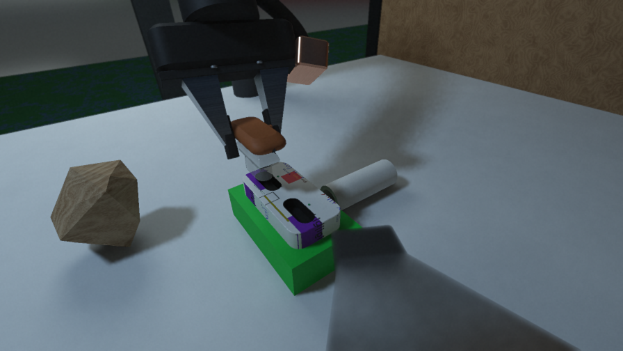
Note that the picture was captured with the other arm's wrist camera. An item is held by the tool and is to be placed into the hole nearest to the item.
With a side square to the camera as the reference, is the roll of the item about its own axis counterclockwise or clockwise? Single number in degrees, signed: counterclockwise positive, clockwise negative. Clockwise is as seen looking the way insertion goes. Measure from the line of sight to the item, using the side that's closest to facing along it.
24

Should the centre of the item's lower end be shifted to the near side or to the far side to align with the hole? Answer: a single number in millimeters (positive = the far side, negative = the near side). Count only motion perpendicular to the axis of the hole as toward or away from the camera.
-1.5

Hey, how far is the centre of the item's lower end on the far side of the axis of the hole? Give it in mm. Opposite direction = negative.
1.5

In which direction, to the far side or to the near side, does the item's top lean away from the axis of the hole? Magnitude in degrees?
1° to the far side

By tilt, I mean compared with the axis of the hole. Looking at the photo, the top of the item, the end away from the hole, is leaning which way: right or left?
right

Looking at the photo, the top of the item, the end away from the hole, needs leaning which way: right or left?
left

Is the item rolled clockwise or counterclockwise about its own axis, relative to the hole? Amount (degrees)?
0°

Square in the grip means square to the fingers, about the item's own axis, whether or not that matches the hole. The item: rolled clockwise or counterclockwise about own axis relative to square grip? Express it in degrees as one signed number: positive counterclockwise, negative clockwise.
8

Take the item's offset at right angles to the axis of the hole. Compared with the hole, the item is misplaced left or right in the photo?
Left
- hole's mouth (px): [268, 180]
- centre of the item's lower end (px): [259, 171]
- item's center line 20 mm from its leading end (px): [256, 150]
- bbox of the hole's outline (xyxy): [255, 171, 281, 190]
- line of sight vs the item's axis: 58°
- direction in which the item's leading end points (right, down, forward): [-0.01, 0.84, 0.55]
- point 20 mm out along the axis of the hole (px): [265, 160]
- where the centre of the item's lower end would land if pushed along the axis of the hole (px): [260, 180]
